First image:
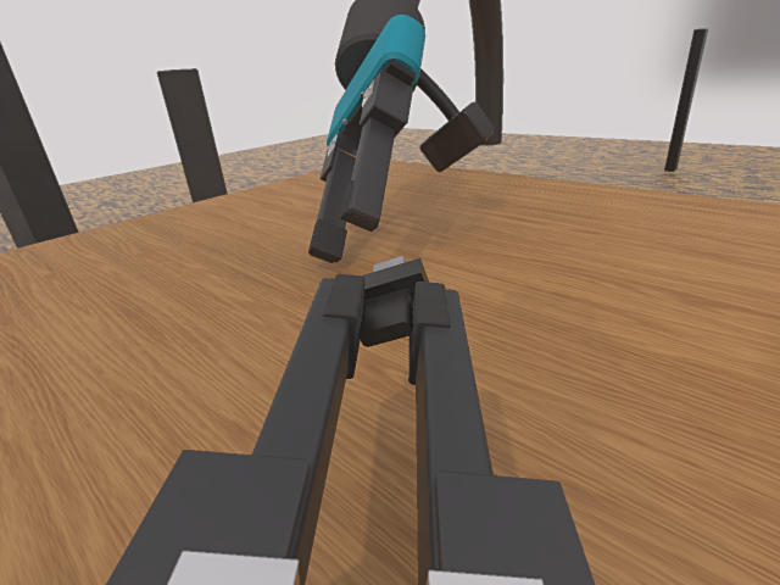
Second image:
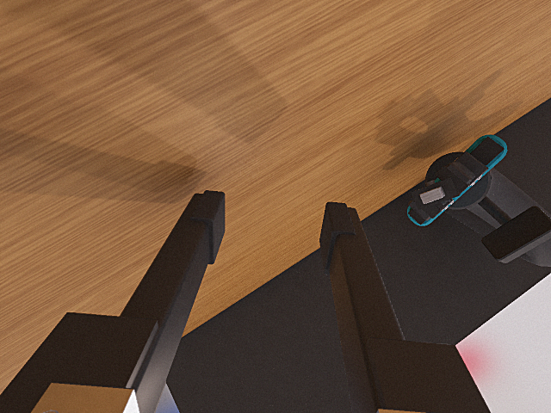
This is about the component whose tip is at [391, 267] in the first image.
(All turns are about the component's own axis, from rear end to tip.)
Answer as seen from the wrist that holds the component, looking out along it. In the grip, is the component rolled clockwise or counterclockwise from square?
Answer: Counterclockwise
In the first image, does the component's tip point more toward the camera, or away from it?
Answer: Away
